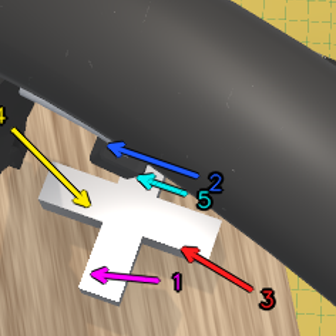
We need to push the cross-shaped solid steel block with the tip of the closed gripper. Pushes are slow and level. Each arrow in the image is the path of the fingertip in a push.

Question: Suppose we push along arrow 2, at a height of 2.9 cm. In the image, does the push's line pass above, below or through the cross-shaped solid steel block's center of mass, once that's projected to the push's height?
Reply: Above it

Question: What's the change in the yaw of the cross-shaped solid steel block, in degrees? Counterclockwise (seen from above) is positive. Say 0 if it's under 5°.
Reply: 37
